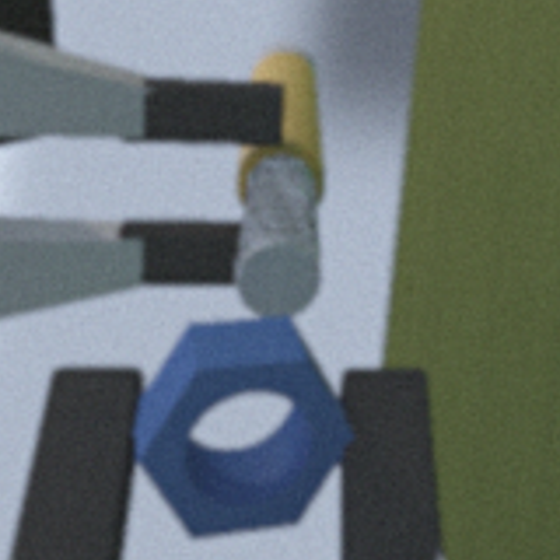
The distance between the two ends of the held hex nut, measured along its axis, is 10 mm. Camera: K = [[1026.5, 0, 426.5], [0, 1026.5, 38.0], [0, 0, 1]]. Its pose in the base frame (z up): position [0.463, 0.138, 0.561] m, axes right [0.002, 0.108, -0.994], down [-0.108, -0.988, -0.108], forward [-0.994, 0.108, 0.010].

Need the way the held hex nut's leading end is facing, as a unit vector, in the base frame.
[-0.90, 0.28, 0.33]
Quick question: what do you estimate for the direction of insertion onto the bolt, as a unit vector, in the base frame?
[-0.94, 0.30, 0.16]
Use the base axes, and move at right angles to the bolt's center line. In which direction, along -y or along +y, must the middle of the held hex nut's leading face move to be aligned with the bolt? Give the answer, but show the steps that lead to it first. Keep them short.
Move right ≈ 4.2 mm, along [-0.15, 0.06, -0.99]
Move farther from the camera ≈ -1.6 mm, along [-0.31, -0.95, -0.02]
y: 4.2 × 0.06 + -1.6 × -0.95 = 1.8 mm
Answer: +y
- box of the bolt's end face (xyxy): [236, 243, 320, 320]
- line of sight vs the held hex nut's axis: 32°
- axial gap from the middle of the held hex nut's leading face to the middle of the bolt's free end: 25.9 mm
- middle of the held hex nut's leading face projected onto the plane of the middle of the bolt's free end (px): (246, 292)
